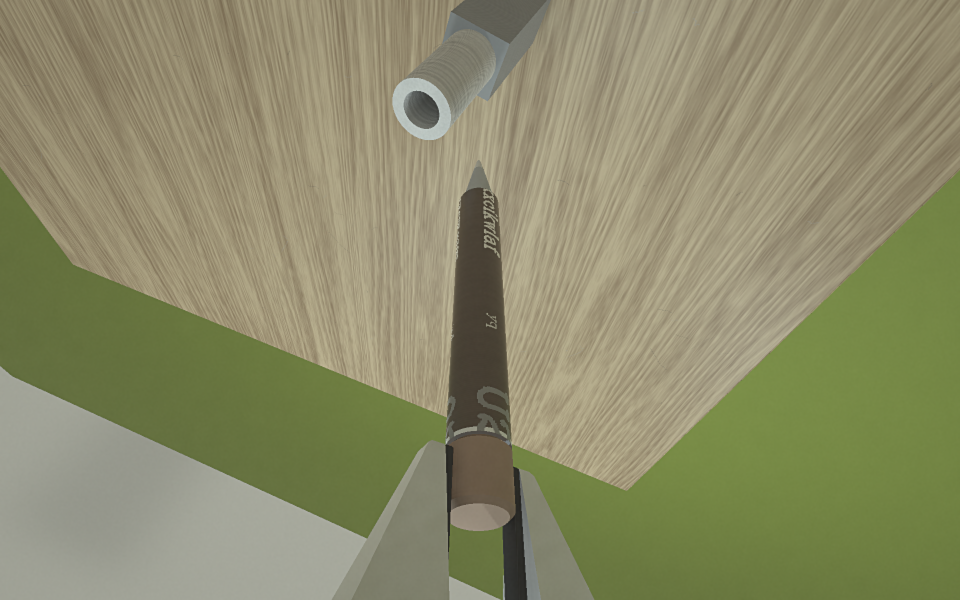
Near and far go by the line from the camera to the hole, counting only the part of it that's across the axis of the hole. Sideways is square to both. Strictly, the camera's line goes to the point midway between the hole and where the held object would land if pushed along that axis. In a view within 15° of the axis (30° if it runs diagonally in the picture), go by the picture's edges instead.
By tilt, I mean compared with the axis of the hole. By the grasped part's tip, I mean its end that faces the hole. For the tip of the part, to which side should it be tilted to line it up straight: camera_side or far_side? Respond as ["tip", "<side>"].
["tip", "camera_side"]
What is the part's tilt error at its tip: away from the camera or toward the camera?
The tip is off by 16.7° away from the camera.
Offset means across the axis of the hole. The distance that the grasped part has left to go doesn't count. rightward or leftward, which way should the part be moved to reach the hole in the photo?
leftward
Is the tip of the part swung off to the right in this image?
No.
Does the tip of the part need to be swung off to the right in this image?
Yes.
